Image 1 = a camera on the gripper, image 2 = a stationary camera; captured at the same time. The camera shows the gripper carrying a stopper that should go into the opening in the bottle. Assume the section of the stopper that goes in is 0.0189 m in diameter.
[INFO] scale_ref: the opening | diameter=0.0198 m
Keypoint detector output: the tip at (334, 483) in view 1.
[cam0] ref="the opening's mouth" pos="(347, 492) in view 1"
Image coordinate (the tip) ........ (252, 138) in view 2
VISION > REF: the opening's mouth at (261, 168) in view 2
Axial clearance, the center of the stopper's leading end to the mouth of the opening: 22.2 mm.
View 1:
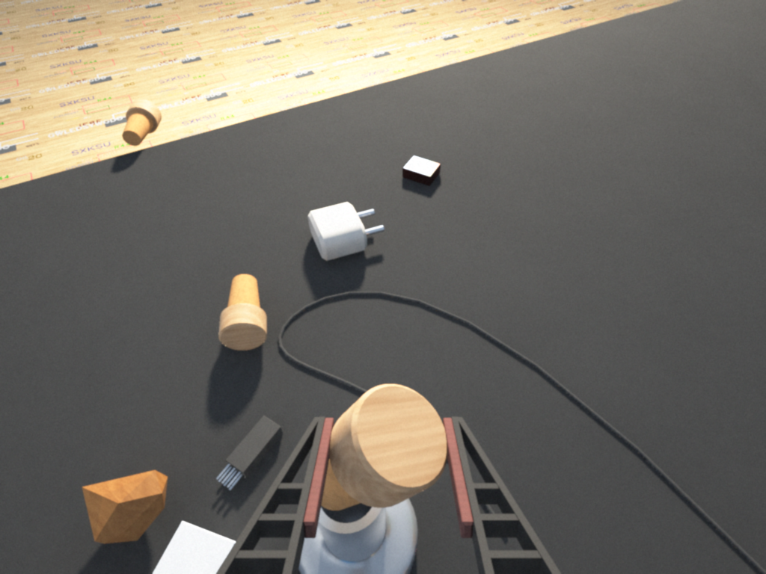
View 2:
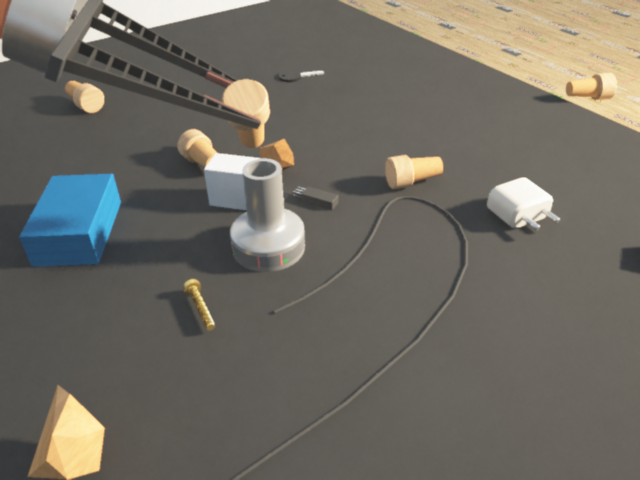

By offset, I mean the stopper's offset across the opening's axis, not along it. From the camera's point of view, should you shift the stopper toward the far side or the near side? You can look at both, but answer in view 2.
The near side
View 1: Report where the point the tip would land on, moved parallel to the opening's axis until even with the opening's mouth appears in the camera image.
(340, 505)
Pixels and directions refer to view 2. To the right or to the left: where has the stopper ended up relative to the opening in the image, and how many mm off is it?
To the left, 4.3 mm
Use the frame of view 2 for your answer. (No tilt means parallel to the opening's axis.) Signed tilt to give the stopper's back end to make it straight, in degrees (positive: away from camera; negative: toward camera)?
+27.3°
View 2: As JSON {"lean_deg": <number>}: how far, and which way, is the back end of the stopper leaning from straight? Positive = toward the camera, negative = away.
{"lean_deg": 27.3}
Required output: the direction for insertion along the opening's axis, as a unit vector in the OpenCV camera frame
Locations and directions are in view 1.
[0.00, 0.65, 0.76]
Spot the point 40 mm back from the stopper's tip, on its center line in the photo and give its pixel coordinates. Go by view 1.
(397, 438)
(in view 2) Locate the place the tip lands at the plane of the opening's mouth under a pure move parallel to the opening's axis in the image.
(255, 167)
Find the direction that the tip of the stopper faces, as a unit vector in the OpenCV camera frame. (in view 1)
[-0.46, 0.56, 0.69]
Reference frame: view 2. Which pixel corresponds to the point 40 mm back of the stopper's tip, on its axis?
(245, 100)
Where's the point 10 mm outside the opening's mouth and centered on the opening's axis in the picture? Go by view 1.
(345, 482)
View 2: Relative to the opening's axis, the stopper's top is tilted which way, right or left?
left
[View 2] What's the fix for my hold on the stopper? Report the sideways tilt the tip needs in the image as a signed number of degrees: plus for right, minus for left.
-2.4°
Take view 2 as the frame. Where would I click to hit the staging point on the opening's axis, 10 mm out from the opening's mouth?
(260, 155)
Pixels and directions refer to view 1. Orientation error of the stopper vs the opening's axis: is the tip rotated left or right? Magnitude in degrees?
left, 25.8°
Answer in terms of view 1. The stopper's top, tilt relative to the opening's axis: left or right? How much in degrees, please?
right, 25.8°
